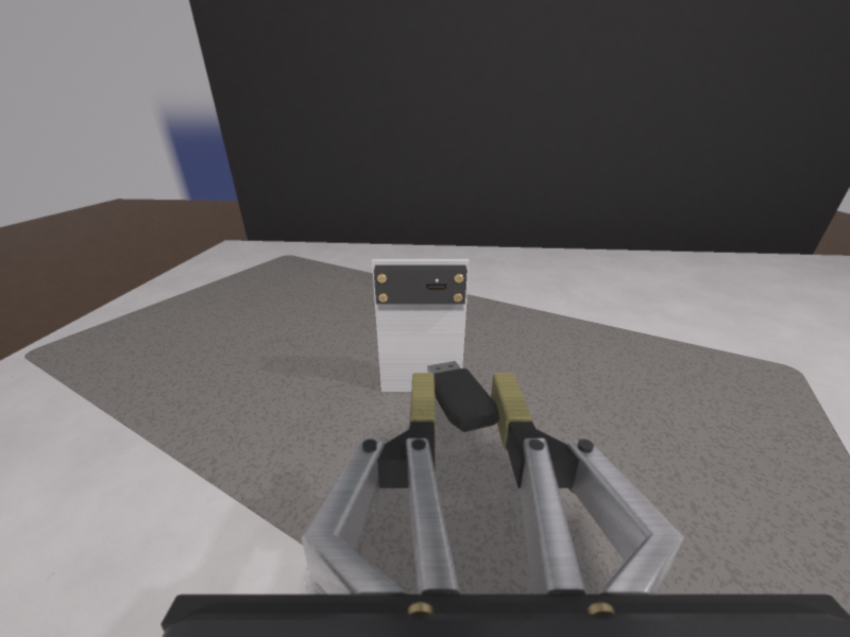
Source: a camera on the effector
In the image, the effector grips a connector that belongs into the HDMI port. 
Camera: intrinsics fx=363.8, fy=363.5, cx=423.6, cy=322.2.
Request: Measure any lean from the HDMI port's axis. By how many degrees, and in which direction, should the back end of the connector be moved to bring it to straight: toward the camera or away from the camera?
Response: 4°, away from the camera
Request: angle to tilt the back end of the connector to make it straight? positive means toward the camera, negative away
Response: -4°
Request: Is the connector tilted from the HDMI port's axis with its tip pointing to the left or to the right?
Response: left
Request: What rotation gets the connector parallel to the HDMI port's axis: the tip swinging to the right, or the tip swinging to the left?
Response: right
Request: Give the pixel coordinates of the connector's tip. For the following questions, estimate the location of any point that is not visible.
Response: (441, 367)
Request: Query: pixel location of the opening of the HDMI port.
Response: (436, 287)
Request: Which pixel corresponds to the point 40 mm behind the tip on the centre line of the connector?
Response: (478, 419)
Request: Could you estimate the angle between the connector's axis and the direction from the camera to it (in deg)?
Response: 37°
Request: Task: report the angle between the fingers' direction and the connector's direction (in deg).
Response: 18°
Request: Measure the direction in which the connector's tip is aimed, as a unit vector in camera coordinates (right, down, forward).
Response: [-0.31, -0.39, 0.87]
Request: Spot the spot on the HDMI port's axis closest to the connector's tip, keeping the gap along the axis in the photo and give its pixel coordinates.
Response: (442, 366)
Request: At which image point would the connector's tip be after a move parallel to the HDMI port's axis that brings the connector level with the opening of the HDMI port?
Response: (435, 287)
